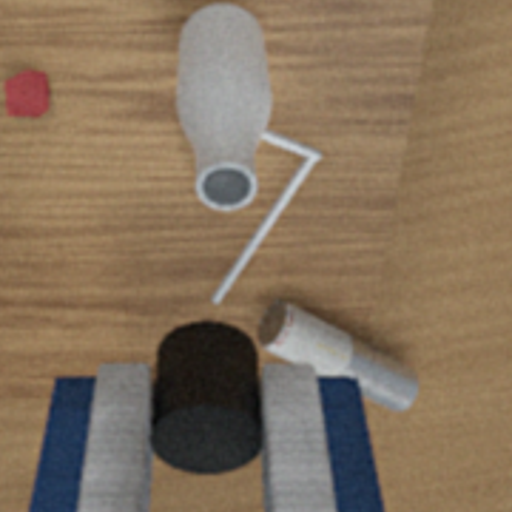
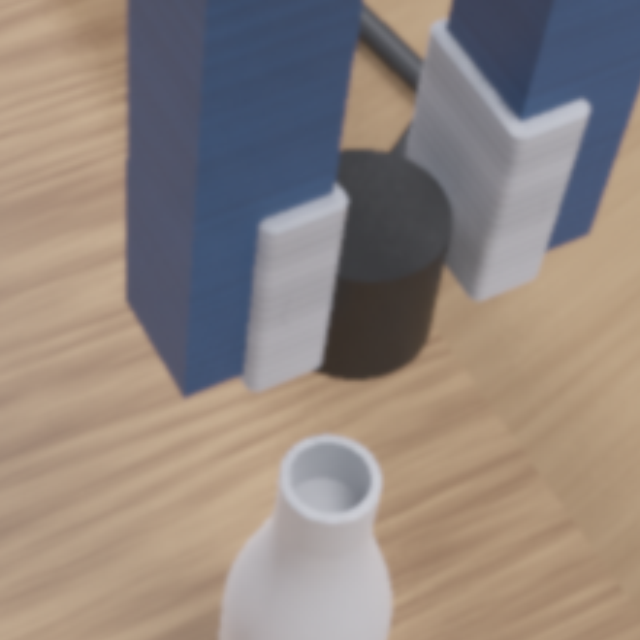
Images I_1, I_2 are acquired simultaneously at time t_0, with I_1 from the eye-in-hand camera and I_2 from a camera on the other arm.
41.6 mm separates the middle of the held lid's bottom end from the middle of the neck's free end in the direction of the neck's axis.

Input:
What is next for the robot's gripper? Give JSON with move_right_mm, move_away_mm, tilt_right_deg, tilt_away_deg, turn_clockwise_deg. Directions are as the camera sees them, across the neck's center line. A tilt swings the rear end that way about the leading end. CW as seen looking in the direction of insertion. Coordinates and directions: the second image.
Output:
{"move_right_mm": 1.0, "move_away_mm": 5.4, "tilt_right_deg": 1, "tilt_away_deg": -1, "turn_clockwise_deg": 0}
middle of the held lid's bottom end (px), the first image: (207, 354)
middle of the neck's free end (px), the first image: (226, 187)
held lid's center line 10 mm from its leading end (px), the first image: (206, 403)
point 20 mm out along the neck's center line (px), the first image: (228, 251)
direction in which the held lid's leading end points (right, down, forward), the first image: [0.01, -0.56, 0.83]
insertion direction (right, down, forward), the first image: [0.00, -0.58, 0.81]
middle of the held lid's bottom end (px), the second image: (350, 316)
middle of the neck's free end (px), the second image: (330, 477)
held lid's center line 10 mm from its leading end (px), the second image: (358, 256)
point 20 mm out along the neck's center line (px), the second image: (346, 389)
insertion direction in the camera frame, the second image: [-0.03, 0.57, 0.82]
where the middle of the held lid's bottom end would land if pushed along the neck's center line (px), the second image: (316, 512)
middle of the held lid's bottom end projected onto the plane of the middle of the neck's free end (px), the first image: (207, 200)

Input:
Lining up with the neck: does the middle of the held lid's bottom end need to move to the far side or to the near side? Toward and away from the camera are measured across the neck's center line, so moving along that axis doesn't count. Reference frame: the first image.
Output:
near side

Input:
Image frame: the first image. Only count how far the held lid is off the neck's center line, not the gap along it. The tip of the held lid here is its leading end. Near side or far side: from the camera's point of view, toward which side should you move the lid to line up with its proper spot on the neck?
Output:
Near side
